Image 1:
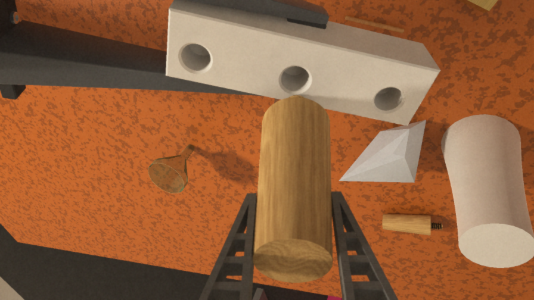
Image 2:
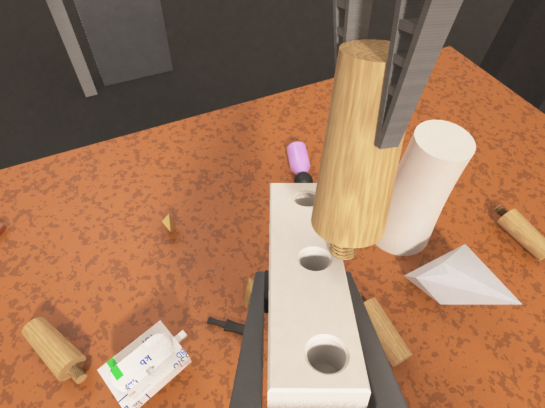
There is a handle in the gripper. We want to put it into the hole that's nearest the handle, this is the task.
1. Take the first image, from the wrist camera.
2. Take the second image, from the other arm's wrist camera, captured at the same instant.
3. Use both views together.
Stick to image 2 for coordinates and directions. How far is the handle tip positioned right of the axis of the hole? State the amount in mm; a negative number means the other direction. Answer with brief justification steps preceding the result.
Tip at [342, 251], hole at [314, 258]
Gap along the axis ≈ 0.5 mm
Pushed straight in, it lands at [342, 252]
Its miss has a component of 26.6 px right
Scale that way ≈ 2.8 px/mm
Offset = 26.6 / 2.8 = 9.5 mm
Answer: 9.5
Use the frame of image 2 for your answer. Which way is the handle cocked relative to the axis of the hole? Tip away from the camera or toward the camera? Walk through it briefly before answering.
Tip at [342, 251]
50 mm back along its center line: [365, 125]
If it were straight, that would be at [361, 122]
The difference has a component of 2.3 px toward the camera
At about 1.4 px/mm, that's 2.3 / 1.4 = 1.6 mm
Its back end leans asin(1.6 / 50) = 2° that way, so its tip points away from the camera
Answer: away
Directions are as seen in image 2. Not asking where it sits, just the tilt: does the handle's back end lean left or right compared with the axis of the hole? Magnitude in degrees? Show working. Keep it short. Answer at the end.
Tip at [342, 251]
50 mm back along its center line: [365, 125]
If it were straight, that would be at [361, 122]
The difference has a component of 4.6 px right
At about 3.55 px/mm, that's 4.6 / 3.55 = 1.3 mm
Its back end leans asin(1.3 / 50) = 1° that way, so its tip points left
Answer: right, 1 deg
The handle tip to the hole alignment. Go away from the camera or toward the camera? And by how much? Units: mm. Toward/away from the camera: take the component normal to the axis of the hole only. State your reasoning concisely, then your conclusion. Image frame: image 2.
Image 2: tip at [342, 251], hole at [314, 258]
Image 1: tip at [296, 104], hole at [295, 80]
Let g be the gap along the axis, d the offset away from image 2's camera, and s the offset to the right in image 2
s ≈ 9.5 mm
In image 2 it looks 3.7 mm out along the axis: 0.73 g + 0.68 d - 0.03 s = 3.7
In image 1 it looks 0.0 mm across the axis (right is positive): 0.87 d - 0.49 s = 0.0
Solving: g = 0.5 mm, d = 5.4 mm
Answer: toward, 5.4 mm
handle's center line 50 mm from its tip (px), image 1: [294, 200]
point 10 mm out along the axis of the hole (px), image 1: [295, 94]
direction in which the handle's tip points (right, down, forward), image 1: [0.07, -0.66, 0.75]
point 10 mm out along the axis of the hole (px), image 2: [316, 237]
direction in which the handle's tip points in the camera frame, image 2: [-0.02, 0.79, 0.61]
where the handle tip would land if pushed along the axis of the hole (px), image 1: [296, 104]
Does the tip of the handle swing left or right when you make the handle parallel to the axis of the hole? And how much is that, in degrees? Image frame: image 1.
left, 2 deg
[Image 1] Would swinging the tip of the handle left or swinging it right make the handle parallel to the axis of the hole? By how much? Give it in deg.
left, 2 deg
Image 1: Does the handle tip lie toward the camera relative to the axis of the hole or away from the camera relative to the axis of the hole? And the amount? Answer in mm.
away, 10.9 mm
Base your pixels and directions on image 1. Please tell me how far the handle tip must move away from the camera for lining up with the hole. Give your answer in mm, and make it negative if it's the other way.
-10.9
